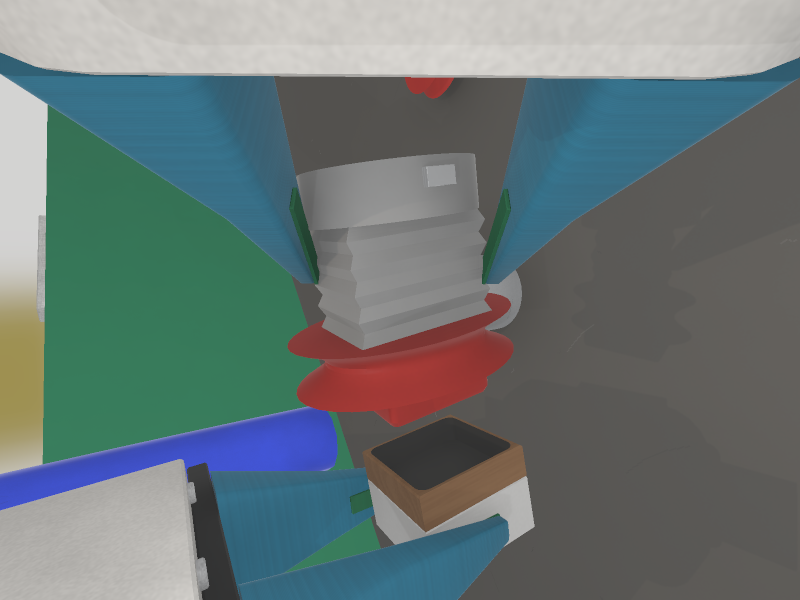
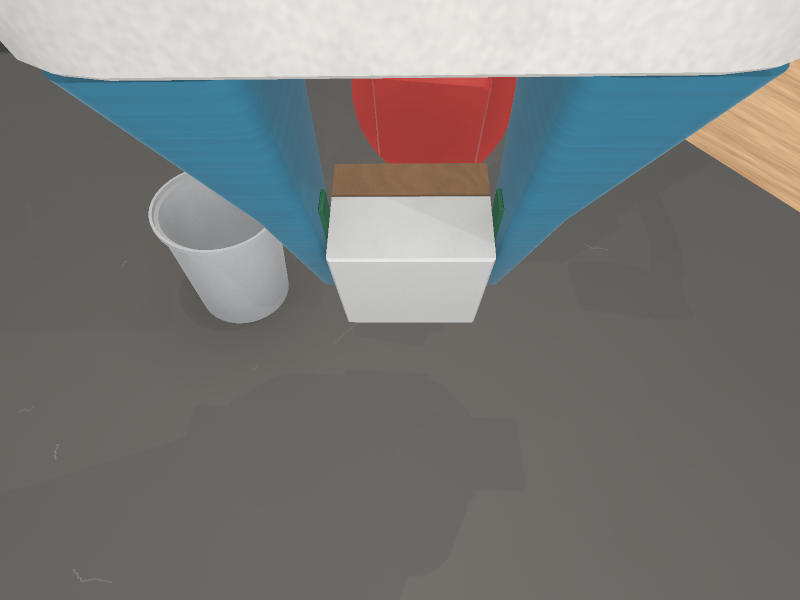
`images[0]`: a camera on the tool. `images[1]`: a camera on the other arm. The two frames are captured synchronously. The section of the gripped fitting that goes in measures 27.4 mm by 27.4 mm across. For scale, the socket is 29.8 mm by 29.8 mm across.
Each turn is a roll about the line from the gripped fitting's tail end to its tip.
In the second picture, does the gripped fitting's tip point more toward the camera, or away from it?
Toward

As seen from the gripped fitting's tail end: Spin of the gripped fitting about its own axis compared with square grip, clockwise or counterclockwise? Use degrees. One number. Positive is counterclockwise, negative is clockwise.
+30.5
